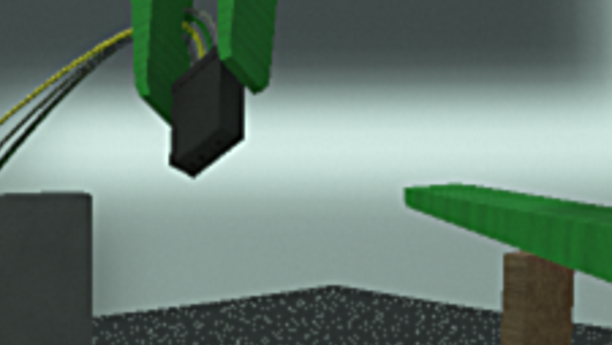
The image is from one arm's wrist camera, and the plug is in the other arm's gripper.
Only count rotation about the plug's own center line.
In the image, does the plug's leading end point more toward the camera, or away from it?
Toward
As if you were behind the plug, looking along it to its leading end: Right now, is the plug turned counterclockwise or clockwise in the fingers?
Clockwise
